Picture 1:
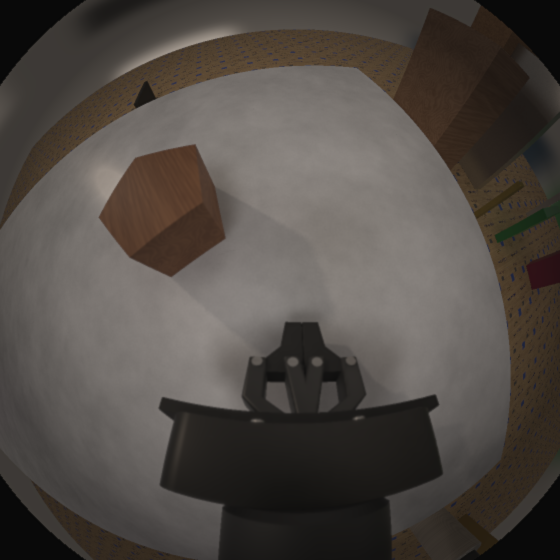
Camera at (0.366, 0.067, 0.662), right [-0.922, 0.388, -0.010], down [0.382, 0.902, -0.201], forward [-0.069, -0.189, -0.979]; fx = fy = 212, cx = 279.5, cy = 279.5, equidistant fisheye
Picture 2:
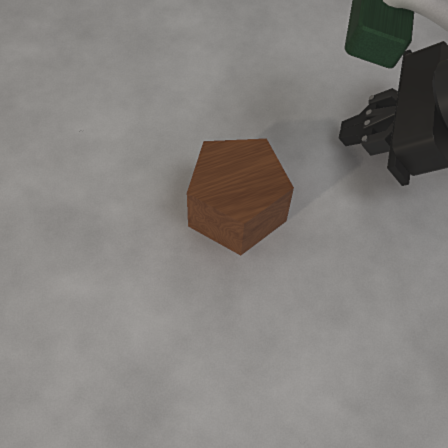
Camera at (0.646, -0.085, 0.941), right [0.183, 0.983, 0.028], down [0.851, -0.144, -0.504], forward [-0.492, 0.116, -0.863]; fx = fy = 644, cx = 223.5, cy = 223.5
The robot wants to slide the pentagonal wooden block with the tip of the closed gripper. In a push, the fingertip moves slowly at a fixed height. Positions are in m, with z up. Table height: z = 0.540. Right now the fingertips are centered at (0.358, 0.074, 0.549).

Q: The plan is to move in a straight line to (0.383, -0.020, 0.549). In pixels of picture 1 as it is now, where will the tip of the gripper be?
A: (206, 203)

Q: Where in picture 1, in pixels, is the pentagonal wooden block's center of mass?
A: (165, 209)

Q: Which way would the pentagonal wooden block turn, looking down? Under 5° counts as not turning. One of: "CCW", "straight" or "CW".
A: CCW
